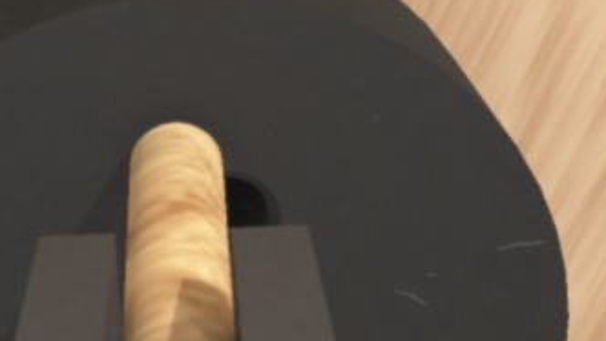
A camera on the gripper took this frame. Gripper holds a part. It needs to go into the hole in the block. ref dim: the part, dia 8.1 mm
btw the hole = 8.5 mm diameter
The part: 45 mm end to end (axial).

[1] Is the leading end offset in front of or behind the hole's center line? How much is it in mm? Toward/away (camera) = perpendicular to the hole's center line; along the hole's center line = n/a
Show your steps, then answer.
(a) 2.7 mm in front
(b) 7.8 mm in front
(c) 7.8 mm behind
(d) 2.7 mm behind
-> Leading end at (176, 161), hole at (225, 223)
Gap along the axis ≈ 1.2 mm
Pushed straight in, it lands at (174, 156)
Its miss has a component of 77.5 px toward the viewer
Scale that way ≈ 9.97 px/mm
Offset = 77.5 / 9.97 = 7.8 mm
Answer: b
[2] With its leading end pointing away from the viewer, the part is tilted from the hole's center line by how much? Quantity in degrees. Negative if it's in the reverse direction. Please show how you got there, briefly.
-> Leading end at (176, 161)
30 mm back along its center line: (178, 332)
If it were straight, that would be at (214, 324)
The difference has a component of 0.2 px toward the viewer
At about 11.91 px/mm, that's 0.2 / 11.91 = 0.0 mm
Its back end leans asin(0.0 / 30) = 0° that way
Answer: 0
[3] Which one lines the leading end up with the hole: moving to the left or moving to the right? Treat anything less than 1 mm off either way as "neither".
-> Right
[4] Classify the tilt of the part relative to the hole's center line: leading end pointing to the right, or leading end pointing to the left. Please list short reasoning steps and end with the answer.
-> Leading end at (176, 161)
30 mm back along its center line: (178, 332)
If it were straight, that would be at (214, 324)
The difference has a component of 36.9 px to the left
At about 13.72 px/mm, that's 36.9 / 13.72 = 2.7 mm
Its back end leans asin(2.7 / 30) = 5° that way, so its leading end points to the right
Answer: Right
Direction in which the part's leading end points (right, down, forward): [0.03, -0.47, 0.88]
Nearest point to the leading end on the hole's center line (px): (226, 228)
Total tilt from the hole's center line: 5°
